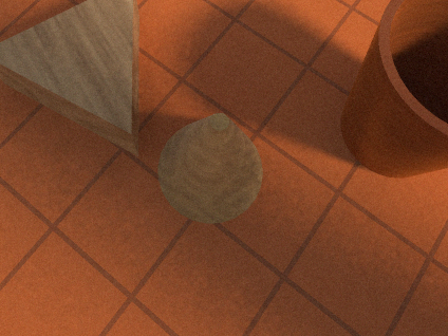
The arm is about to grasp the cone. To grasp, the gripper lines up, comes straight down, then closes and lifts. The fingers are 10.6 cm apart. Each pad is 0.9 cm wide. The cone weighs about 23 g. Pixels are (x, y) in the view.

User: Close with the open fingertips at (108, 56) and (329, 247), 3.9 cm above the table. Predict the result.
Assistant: It's held firmly, and lifts cleanly.
